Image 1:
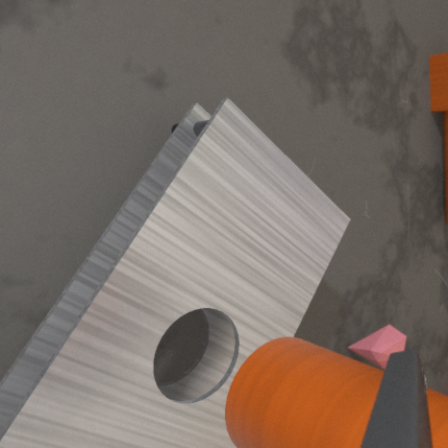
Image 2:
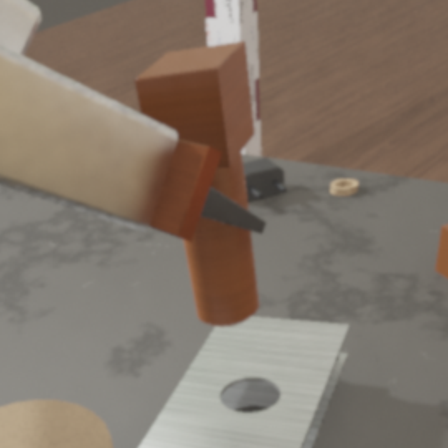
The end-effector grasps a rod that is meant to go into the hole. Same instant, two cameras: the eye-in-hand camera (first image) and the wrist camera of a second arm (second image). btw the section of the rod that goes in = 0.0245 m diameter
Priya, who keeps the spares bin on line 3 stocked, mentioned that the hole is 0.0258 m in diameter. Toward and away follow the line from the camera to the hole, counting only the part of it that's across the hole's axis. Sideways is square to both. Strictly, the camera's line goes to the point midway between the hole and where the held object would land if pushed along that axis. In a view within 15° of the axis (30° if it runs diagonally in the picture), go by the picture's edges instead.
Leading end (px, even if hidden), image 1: (272, 392)
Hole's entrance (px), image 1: (199, 355)
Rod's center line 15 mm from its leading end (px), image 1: (318, 418)
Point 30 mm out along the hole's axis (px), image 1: (268, 388)
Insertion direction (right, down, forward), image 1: [-0.74, -0.07, 0.67]
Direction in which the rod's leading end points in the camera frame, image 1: [-0.69, -0.06, 0.72]
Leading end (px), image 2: (228, 313)
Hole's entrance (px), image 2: (250, 394)
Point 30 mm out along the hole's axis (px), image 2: (247, 334)
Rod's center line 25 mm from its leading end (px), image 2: (219, 254)
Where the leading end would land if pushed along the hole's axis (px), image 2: (234, 393)
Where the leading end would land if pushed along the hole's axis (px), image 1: (178, 347)
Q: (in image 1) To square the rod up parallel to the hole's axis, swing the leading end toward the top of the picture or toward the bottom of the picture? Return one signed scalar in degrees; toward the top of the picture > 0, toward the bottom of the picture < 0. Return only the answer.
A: -2
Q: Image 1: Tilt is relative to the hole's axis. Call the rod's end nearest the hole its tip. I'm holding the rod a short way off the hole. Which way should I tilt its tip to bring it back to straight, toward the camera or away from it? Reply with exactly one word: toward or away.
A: toward
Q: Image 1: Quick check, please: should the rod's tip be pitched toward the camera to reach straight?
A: Yes
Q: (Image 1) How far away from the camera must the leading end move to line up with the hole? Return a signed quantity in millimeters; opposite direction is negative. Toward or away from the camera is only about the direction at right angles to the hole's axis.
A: 7.0
